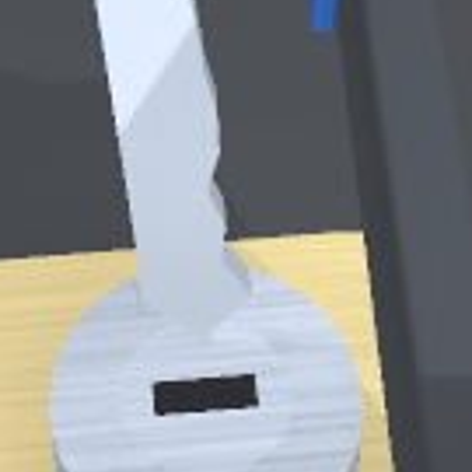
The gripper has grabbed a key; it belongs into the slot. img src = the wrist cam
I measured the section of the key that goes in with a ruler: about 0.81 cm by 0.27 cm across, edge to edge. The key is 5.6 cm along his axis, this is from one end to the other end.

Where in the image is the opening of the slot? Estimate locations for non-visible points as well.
[205, 394]

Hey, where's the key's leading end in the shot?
[202, 314]

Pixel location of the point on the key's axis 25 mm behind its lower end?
[165, 50]

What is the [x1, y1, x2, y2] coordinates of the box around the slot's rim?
[152, 373, 259, 416]

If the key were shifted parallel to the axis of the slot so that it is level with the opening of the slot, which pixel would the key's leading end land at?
[204, 395]

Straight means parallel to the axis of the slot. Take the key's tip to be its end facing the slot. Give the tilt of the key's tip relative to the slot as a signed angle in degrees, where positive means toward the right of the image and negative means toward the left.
+5°

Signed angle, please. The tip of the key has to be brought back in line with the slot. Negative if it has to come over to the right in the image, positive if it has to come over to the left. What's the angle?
5°

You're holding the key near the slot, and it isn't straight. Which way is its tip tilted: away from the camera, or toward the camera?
toward

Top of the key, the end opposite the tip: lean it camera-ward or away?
Camera-ward

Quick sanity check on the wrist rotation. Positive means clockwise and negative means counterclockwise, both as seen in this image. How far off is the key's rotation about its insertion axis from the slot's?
4°
